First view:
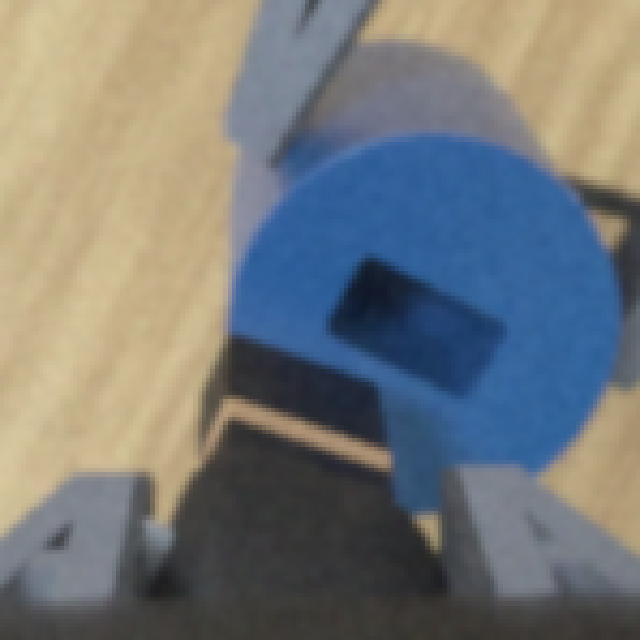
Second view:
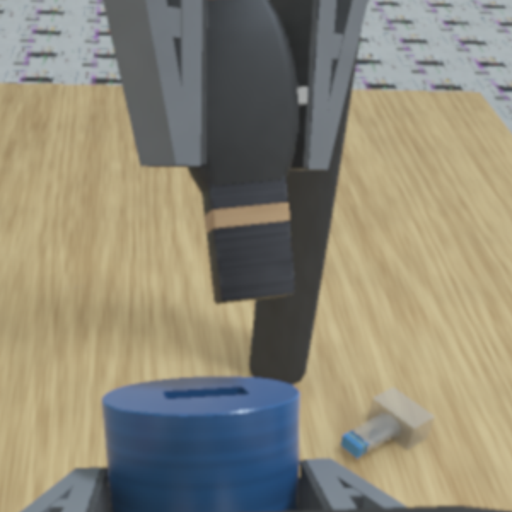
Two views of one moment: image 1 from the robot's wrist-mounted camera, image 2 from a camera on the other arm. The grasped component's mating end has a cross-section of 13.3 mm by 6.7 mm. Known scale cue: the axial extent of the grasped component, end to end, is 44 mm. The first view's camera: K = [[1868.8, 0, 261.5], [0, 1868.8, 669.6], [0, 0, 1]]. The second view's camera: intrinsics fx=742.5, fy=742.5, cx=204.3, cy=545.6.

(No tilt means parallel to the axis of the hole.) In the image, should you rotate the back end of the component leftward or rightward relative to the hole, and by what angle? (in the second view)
Rightward, 5.3°
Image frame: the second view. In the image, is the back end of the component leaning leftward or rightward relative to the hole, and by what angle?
Leftward, 5.3°
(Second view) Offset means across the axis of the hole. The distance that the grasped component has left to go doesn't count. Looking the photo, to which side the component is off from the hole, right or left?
Right
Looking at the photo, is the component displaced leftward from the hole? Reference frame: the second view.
No
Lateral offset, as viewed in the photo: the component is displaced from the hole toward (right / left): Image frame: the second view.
Right
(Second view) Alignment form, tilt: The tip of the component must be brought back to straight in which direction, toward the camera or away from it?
The tip must be brought back 6.7° away from the camera.
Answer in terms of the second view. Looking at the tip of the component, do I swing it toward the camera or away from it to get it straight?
Away
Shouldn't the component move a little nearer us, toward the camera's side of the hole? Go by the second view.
Yes
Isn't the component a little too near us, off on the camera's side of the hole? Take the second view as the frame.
No
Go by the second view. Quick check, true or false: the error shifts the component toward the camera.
False
